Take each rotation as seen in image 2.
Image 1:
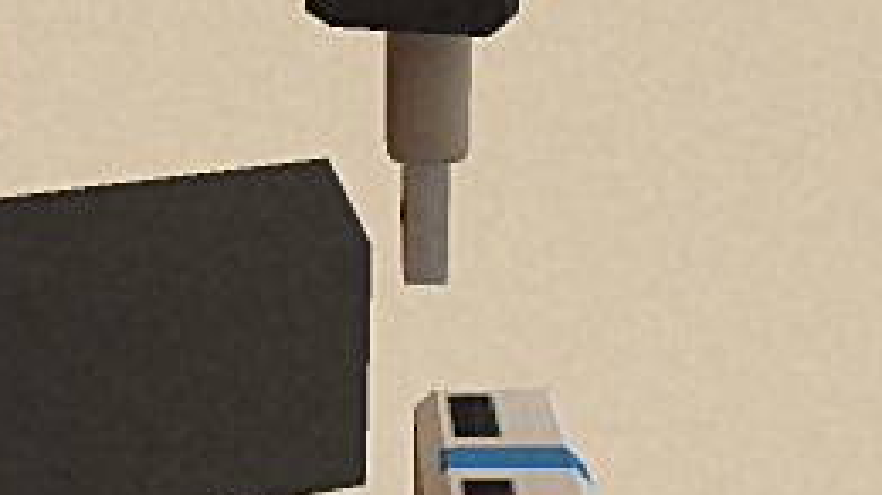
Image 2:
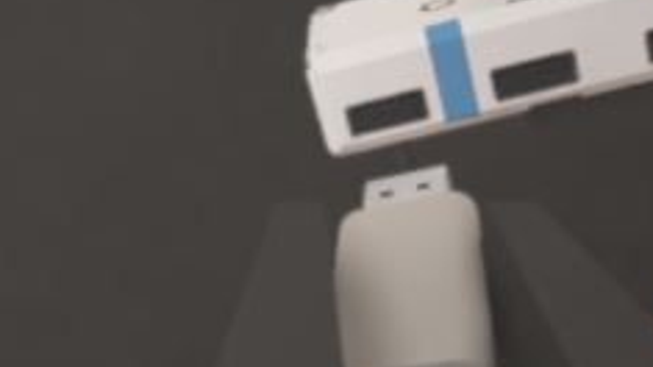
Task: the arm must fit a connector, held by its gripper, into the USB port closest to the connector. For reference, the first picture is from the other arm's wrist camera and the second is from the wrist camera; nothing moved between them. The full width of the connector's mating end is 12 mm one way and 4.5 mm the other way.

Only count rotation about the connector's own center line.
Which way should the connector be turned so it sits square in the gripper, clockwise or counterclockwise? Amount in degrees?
Clockwise, 16°

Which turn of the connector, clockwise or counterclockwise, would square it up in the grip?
Clockwise
